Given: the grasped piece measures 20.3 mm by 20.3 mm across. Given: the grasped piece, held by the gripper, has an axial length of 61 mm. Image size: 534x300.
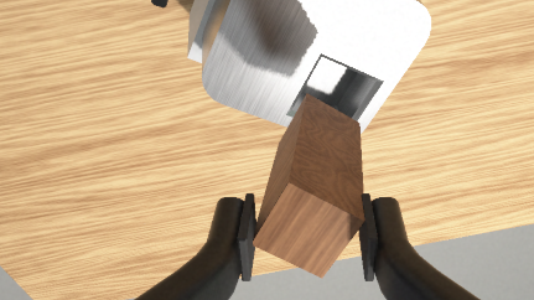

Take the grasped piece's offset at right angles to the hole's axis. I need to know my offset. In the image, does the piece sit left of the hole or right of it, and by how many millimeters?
Left of it, 9.0 mm

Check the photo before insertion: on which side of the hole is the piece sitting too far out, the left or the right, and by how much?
The left, 9.0 mm

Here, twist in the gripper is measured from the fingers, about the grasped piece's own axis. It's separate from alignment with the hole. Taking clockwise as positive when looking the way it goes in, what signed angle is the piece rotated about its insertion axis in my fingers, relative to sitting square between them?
29°

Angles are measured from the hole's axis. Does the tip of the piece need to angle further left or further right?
Further left

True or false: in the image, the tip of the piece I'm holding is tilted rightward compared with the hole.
True

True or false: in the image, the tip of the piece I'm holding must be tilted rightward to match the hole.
False

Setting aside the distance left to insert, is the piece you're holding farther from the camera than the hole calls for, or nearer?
Nearer

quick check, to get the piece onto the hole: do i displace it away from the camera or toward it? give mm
away from the camera, 10.4 mm

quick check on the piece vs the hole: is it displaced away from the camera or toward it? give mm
toward the camera, 10.4 mm

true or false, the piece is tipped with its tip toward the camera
false

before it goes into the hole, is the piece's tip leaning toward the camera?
no
